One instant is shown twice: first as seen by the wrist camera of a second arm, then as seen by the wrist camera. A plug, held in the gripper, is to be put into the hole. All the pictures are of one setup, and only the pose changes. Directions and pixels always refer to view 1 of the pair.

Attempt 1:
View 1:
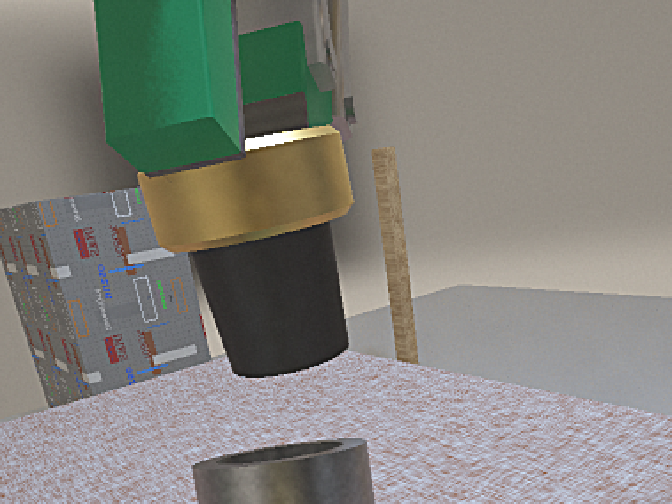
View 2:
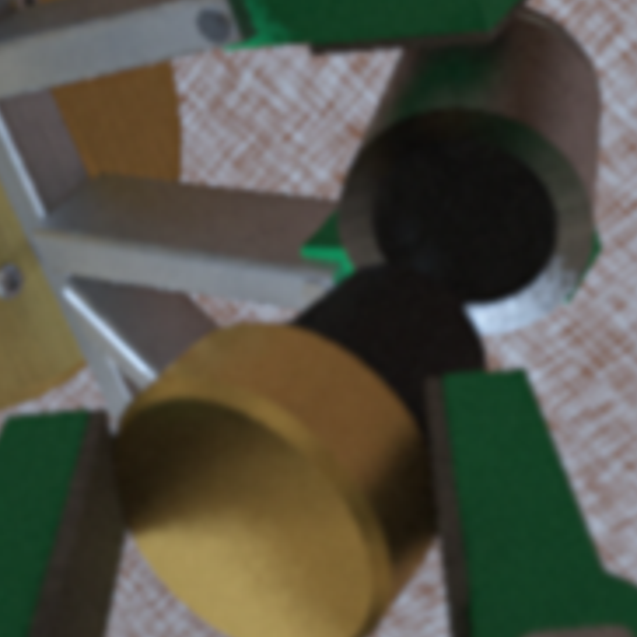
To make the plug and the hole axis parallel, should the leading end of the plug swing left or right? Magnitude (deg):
6° left

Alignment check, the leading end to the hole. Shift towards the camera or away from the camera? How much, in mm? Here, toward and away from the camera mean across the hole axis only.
5.4 mm away
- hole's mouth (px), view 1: [280, 452]
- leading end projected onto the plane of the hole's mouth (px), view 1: [304, 452]

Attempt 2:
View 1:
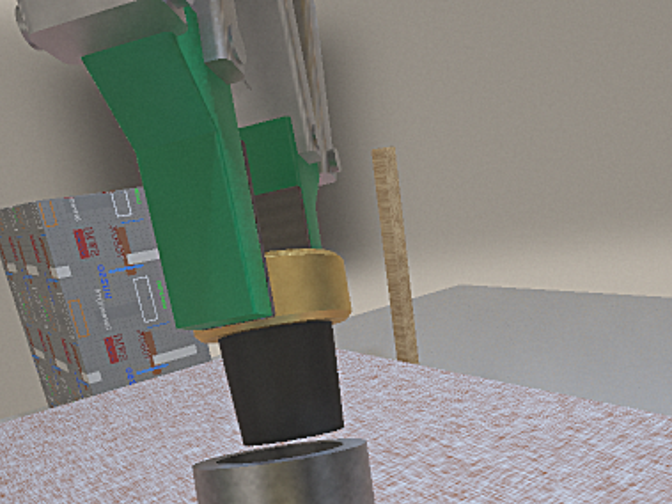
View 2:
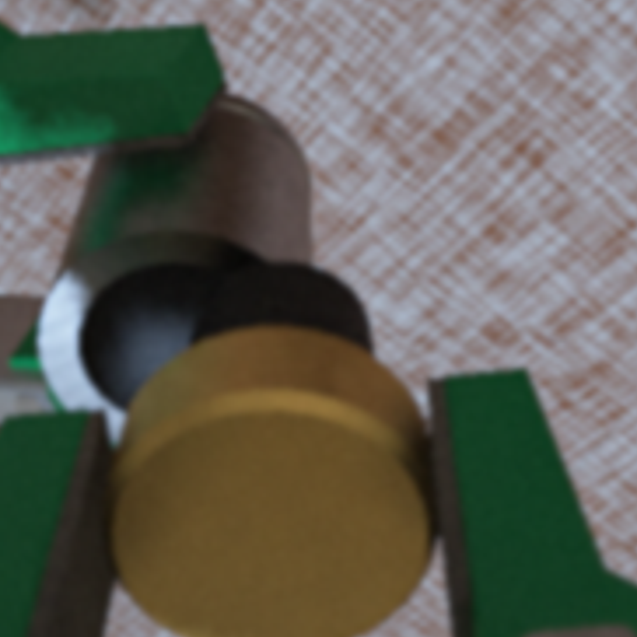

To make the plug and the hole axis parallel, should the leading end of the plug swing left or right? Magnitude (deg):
2° left

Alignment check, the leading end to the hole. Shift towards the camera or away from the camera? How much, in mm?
9.8 mm towards
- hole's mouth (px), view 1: [280, 452]
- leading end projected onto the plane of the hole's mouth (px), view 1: [295, 444]

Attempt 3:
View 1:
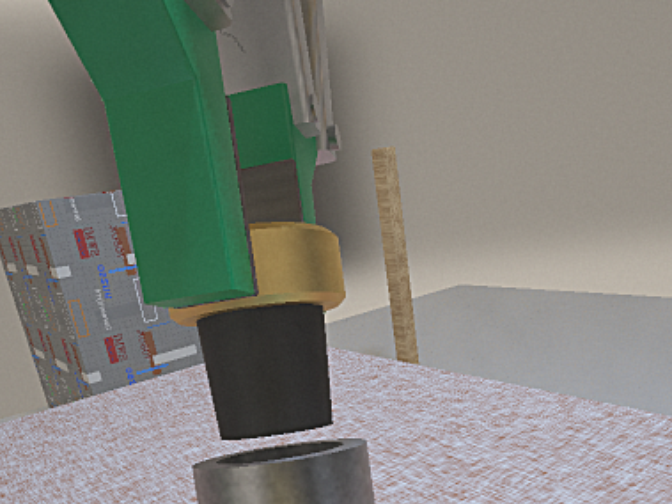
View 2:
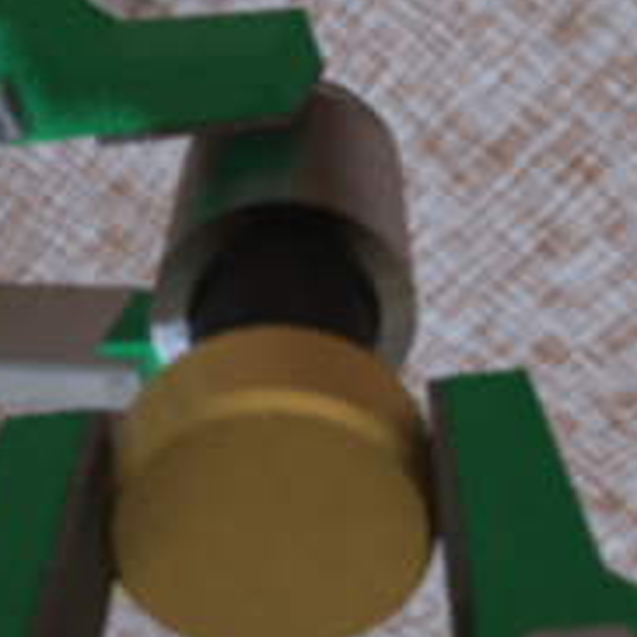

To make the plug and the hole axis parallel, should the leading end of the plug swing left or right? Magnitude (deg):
0°

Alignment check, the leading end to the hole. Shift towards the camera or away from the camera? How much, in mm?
0.0 mm
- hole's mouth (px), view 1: [280, 452]
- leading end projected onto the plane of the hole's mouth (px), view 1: [280, 452]

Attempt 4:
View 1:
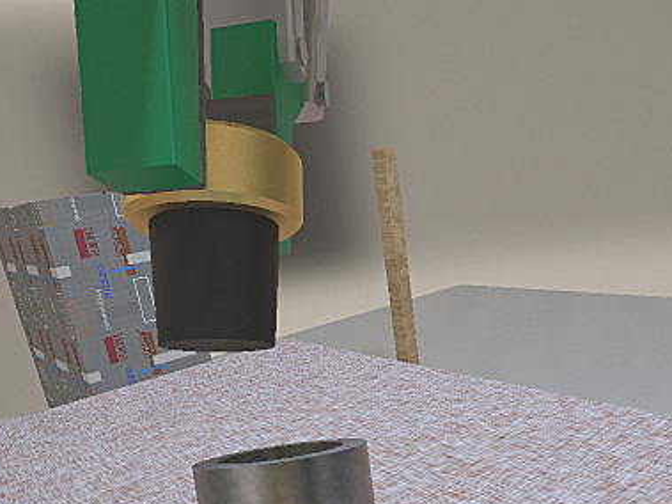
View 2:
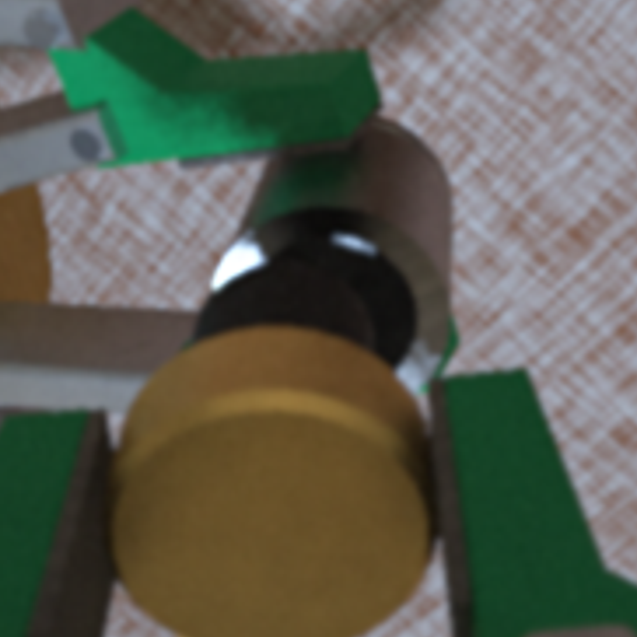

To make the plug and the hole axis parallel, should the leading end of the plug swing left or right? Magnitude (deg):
7° right
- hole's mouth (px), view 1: [280, 452]
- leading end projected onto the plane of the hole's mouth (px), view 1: [234, 459]

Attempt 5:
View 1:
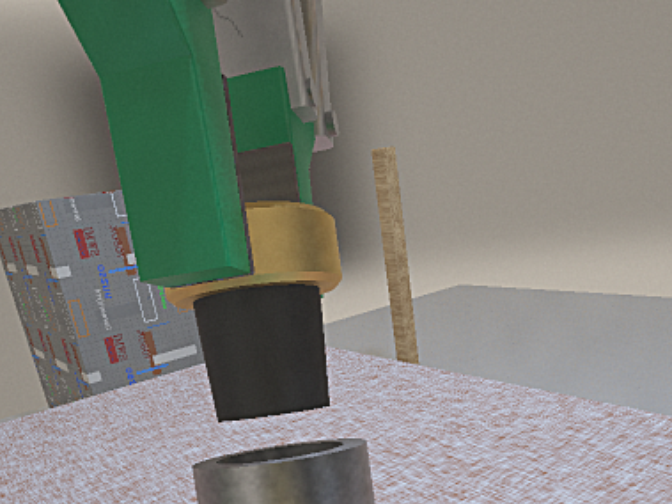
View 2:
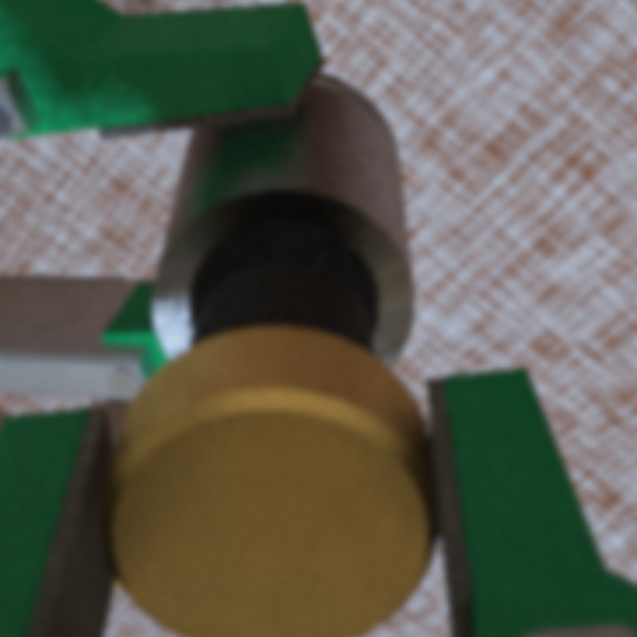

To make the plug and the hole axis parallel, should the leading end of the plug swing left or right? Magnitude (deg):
0°

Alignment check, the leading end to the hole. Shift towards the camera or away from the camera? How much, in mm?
0.1 mm towards
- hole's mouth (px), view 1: [280, 452]
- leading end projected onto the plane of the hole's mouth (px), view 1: [280, 452]
